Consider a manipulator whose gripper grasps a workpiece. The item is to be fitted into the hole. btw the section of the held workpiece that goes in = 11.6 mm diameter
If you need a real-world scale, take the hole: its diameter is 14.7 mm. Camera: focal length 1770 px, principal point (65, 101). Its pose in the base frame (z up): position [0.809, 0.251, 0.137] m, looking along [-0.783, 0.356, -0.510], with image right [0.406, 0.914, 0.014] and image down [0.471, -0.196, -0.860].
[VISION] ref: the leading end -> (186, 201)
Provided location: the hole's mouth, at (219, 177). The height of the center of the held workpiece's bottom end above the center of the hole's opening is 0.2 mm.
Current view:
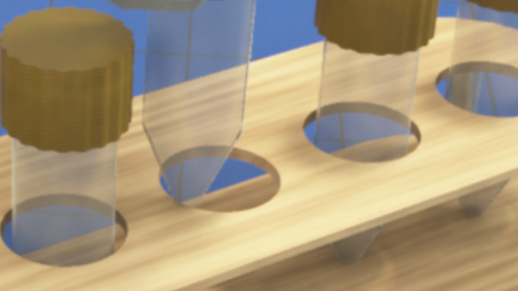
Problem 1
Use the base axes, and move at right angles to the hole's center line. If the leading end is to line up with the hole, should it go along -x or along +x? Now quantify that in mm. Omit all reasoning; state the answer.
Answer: -x, 3 mm
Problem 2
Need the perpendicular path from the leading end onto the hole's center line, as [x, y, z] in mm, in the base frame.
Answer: [-3.2, 6.1, 0.0]
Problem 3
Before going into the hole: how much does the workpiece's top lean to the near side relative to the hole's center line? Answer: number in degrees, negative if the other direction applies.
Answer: -2
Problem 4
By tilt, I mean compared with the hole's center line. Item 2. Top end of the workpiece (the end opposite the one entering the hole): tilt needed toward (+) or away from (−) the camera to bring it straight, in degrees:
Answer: 2°
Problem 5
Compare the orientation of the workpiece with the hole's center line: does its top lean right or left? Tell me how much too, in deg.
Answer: Right, 1 degree
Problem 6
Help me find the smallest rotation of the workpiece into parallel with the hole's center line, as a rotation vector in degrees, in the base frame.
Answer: [2, 1, 0]
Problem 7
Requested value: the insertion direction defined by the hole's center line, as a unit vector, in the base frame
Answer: [0.00, 0.00, -1.00]
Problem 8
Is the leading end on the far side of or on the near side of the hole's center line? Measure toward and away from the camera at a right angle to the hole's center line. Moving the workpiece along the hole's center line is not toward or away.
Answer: Near side
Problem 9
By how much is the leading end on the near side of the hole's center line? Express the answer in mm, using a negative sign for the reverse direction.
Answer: 6
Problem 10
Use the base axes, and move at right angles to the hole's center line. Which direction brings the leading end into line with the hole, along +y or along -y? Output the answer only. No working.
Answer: +y
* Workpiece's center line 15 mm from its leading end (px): (195, 88)
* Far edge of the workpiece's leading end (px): (186, 195)
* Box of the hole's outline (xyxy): [158, 145, 281, 212]
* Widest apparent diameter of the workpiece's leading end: 25 px
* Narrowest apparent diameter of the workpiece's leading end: 13 px
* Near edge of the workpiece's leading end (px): (185, 208)
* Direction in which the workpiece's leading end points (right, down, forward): [-0.03, 0.88, 0.48]
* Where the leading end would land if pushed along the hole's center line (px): (186, 203)
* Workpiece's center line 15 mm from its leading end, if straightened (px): (192, 90)
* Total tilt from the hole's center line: 2 degrees
